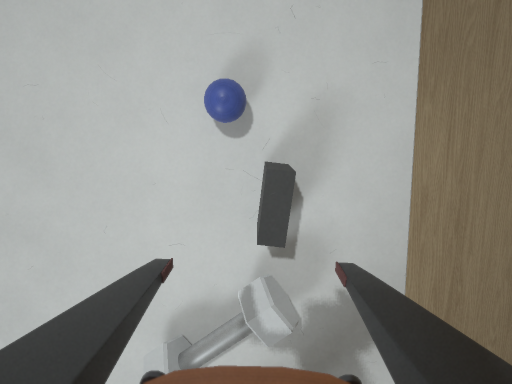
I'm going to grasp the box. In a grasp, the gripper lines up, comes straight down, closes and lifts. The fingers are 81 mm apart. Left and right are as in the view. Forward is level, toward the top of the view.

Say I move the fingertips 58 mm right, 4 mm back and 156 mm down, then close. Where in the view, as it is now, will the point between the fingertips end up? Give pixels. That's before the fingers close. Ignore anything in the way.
(310, 198)

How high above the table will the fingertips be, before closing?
11 mm

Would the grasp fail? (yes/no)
yes
